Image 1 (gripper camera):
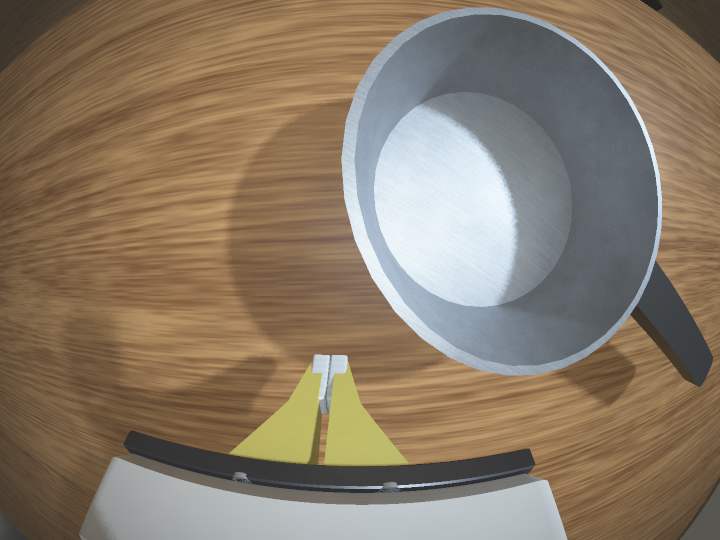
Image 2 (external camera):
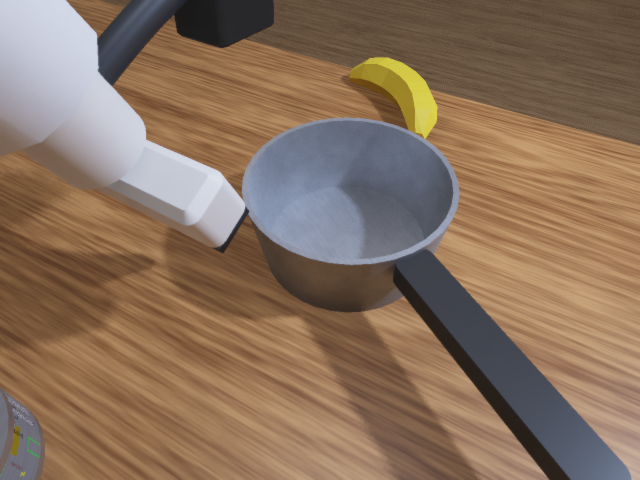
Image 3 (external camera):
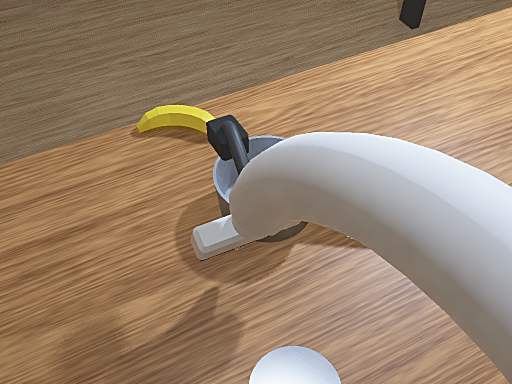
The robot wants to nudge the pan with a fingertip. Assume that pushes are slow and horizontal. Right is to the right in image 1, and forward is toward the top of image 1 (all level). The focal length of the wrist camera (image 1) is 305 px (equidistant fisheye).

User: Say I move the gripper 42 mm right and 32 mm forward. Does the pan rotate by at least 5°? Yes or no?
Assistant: No

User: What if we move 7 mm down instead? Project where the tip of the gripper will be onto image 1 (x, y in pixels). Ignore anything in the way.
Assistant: [332, 355]

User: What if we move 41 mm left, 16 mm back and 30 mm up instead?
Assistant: [199, 436]

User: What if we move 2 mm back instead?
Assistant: [331, 368]

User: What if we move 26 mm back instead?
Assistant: [333, 421]
